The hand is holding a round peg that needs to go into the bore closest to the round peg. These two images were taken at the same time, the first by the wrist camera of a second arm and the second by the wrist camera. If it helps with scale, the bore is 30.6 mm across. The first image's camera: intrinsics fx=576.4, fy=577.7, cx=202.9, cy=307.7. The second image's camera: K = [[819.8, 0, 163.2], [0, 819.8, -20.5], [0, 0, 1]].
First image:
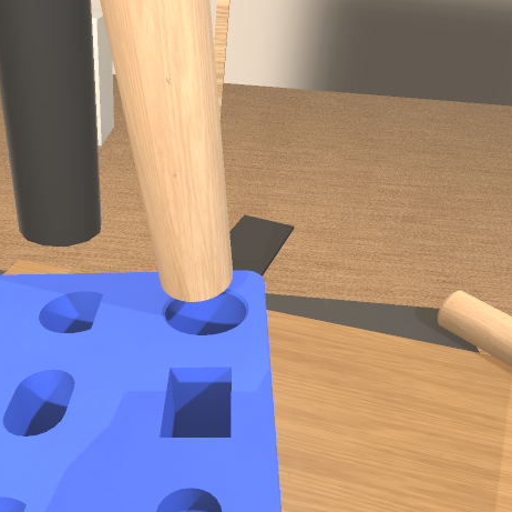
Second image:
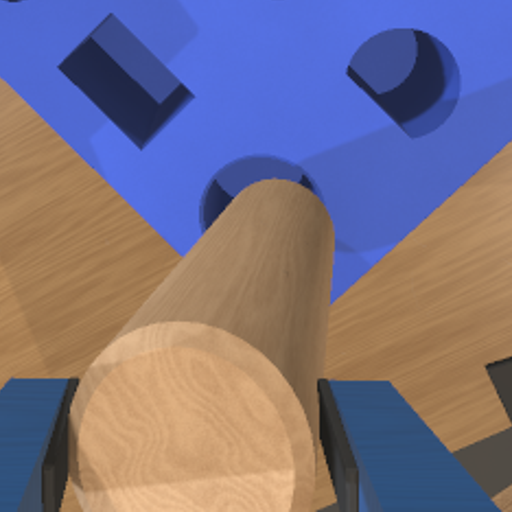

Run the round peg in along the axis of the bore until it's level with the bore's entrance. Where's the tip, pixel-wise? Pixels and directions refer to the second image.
(276, 215)

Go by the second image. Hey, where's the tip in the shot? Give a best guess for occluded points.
(278, 233)

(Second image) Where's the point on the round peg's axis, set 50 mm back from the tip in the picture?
(255, 288)

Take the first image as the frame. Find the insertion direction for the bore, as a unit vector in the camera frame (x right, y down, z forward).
[0.05, 0.83, 0.56]

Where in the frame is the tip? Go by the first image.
(196, 279)

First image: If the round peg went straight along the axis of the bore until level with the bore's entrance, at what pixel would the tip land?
(198, 305)

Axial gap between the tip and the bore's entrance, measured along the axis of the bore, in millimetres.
11.8 mm

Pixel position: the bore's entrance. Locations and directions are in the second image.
(262, 216)

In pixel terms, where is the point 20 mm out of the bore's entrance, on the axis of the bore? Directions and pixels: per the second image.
(264, 248)

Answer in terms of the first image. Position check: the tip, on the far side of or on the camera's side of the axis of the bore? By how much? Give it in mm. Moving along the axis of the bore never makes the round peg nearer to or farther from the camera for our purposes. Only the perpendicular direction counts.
Far side, 2.6 mm

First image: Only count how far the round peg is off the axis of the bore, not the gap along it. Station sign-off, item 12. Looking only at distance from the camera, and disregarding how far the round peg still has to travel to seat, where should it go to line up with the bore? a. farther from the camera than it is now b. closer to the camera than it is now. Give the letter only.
b

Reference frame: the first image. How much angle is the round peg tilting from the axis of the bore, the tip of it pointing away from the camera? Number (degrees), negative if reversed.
13

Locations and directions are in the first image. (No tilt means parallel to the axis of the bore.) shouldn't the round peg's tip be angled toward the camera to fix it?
yes

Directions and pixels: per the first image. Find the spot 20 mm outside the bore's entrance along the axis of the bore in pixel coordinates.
(202, 262)

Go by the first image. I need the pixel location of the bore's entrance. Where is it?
(205, 309)

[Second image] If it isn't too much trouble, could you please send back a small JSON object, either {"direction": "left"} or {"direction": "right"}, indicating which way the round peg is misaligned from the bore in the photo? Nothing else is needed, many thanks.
{"direction": "right"}

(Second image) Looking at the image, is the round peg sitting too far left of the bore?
No
